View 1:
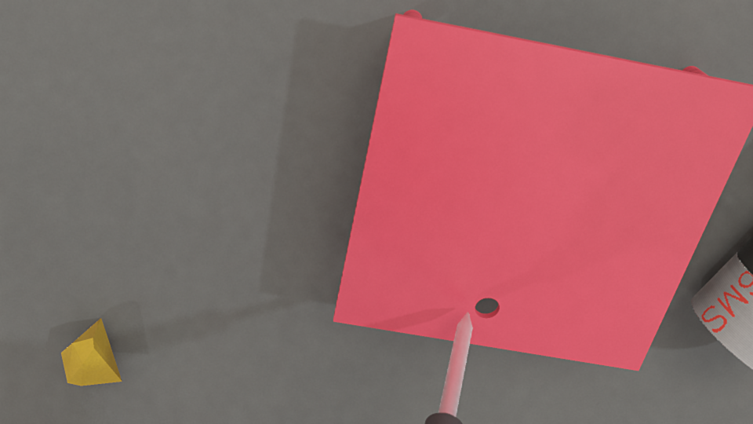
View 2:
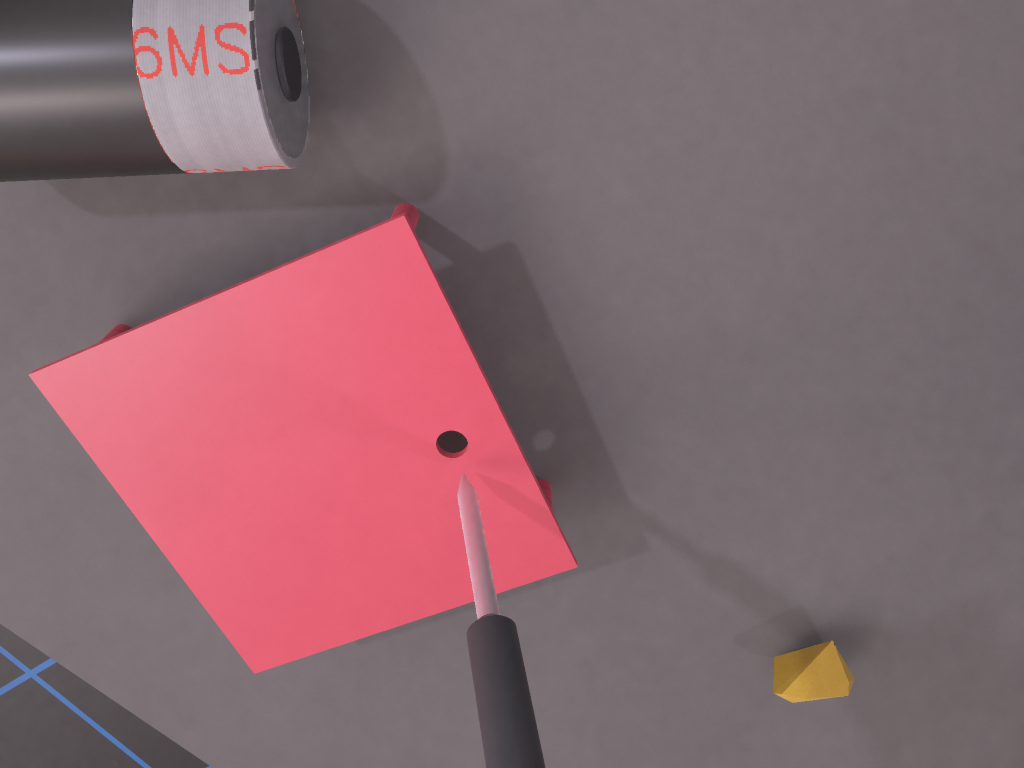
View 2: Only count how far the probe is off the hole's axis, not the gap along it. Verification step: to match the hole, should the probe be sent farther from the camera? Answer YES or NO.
NO
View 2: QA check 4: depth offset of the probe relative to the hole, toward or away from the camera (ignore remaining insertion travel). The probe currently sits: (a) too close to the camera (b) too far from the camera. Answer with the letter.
b
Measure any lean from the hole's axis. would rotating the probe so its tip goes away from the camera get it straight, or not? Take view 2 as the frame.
yes
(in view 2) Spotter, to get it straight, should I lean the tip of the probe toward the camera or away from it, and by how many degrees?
Away from the camera, 8°
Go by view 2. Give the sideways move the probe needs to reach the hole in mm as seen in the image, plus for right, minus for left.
-3 mm
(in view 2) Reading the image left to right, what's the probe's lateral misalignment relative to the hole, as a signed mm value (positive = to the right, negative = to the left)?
+3 mm
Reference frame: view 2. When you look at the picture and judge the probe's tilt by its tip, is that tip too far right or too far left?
The tip is too far left.
